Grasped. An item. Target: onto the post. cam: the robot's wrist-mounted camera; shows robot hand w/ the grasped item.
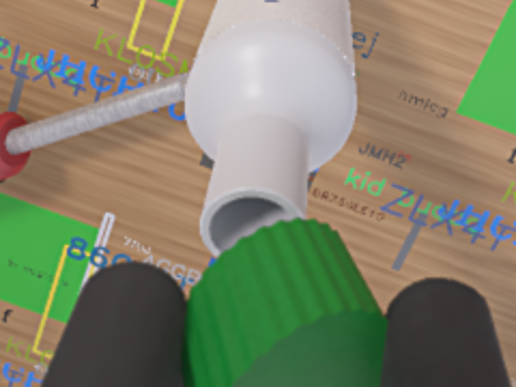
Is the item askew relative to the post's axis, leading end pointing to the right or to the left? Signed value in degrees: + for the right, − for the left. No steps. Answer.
-26

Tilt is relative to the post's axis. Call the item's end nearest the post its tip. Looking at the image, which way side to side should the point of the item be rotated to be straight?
Right

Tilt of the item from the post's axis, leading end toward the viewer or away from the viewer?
away

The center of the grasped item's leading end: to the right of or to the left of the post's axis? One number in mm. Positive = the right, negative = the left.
+3

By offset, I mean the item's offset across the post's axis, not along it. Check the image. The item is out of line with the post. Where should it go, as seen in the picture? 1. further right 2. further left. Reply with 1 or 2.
2

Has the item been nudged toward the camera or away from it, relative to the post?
Toward it

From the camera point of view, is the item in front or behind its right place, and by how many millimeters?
In front, 2 mm

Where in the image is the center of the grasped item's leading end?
(266, 296)

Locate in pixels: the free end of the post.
(252, 231)

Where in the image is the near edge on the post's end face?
(257, 189)

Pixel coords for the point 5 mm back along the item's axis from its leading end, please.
(282, 338)

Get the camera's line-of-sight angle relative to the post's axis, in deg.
51°

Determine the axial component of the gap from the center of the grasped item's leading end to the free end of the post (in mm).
10 mm

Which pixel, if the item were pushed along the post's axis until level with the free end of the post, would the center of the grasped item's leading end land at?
(274, 220)

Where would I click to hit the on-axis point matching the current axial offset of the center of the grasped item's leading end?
(241, 307)

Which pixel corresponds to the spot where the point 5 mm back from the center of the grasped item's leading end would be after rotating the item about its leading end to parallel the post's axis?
(261, 343)
